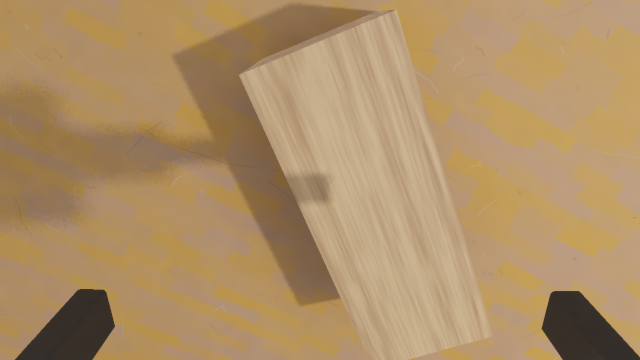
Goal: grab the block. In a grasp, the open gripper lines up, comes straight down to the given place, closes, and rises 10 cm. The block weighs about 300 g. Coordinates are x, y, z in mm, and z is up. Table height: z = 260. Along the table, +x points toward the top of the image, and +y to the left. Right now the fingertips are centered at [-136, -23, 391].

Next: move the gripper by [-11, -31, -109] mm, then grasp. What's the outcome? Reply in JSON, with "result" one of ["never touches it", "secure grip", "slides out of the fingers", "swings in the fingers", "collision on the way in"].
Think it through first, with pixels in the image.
Open fingertips: [289, 176] and [491, 176]
Their height above the table: 21 mm
Way in: clear.
The fingers overlap it by 36 mm from their tips.
Width at the pads: 64 mm
Once gripped, the pads press on it about 20° from head-on.
Weight: about 300 g
Center of mass: [375, 194], 6 mm horizontally from the middle of where it's gripped
The pads can hold that.
Answer: {"result": "secure grip"}
